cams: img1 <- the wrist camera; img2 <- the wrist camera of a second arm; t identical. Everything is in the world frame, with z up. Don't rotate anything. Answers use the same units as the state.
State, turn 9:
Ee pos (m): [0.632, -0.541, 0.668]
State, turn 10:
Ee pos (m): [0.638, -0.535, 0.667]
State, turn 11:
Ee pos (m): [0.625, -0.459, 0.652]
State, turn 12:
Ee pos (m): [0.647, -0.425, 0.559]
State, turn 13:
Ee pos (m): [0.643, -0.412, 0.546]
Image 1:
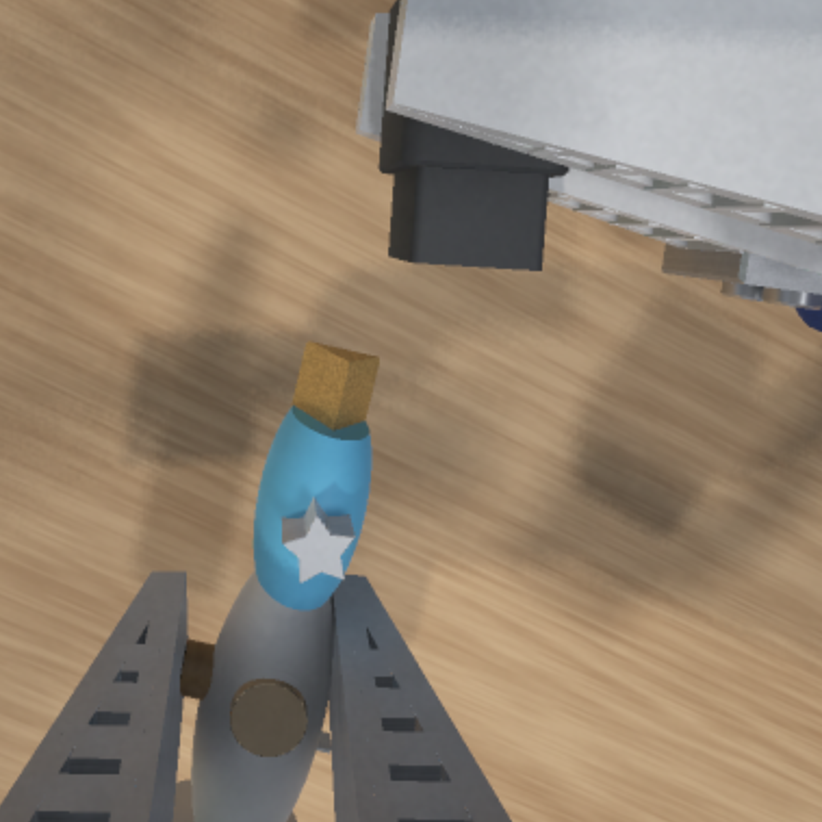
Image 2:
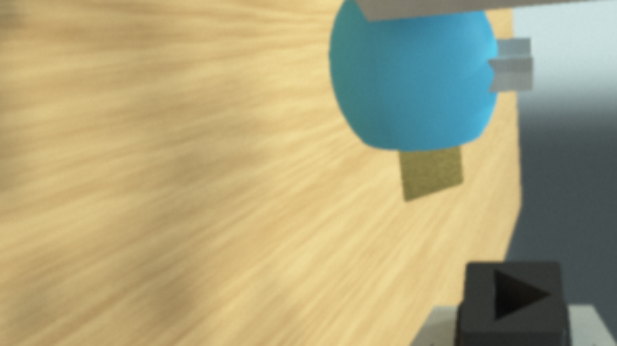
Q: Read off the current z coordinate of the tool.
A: 0.546 m

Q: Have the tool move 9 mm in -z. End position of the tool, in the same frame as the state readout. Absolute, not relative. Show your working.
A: Now at [0.643, -0.412, 0.546]
Move by [0.000, 0.000, -0.009]
x: 0.643 + 0.000 = 0.643
y: -0.412 + 0.000 = -0.412
z: 0.546 - 0.009 = 0.537
So: [0.643, -0.412, 0.537]

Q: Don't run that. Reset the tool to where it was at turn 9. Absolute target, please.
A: [0.632, -0.541, 0.668]
